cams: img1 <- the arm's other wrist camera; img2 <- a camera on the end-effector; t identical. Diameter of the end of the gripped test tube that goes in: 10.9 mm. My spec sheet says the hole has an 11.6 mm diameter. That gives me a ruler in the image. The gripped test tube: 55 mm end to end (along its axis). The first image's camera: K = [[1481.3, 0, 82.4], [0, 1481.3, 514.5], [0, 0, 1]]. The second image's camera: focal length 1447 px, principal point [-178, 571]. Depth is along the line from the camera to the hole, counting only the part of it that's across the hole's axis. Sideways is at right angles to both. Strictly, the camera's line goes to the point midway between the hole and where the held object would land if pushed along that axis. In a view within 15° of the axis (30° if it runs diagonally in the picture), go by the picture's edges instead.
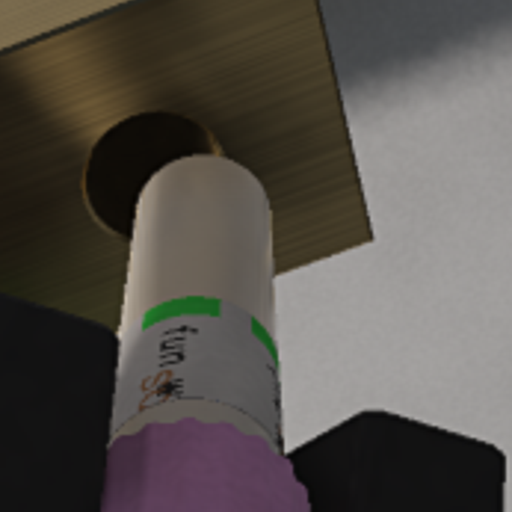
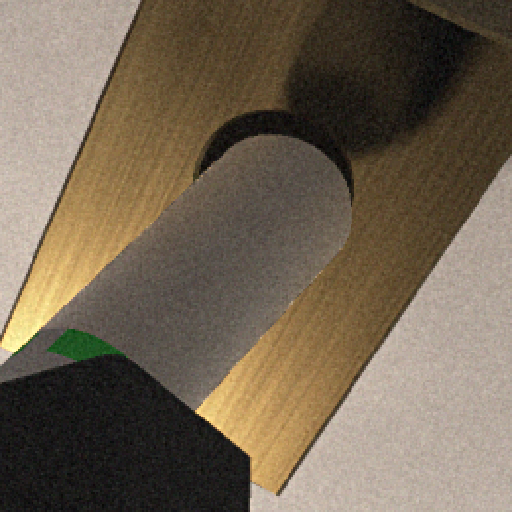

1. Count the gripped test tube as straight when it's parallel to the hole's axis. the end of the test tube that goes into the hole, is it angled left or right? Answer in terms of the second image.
right
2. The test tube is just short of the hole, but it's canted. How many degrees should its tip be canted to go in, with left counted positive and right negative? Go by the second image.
+11.0°
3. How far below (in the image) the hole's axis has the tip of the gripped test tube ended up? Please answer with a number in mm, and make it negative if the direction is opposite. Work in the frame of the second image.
-2.3
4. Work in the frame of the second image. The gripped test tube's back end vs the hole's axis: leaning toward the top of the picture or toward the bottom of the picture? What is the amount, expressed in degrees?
down, 7.7°
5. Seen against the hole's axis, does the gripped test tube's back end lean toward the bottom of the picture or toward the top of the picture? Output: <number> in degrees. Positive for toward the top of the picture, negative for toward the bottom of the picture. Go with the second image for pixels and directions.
-7.7
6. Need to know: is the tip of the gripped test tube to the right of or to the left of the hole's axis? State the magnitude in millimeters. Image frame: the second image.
right, 2.1 mm
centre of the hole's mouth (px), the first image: [154, 179]
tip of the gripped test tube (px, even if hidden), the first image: [203, 215]
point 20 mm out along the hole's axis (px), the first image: [200, 300]
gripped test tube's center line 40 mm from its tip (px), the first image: [191, 477]
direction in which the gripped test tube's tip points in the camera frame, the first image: [0.08, -0.56, 0.83]
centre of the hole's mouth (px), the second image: [271, 187]
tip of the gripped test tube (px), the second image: [285, 198]
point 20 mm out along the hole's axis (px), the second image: [192, 309]
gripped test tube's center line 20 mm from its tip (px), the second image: [142, 345]
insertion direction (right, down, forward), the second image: [0.47, -0.59, 0.66]
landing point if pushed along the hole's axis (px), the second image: [305, 166]
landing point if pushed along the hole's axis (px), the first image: [189, 183]
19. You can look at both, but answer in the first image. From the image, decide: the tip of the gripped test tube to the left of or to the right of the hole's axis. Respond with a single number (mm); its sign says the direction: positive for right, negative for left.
2.7
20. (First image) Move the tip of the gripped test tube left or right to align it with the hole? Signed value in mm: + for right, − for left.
-2.7
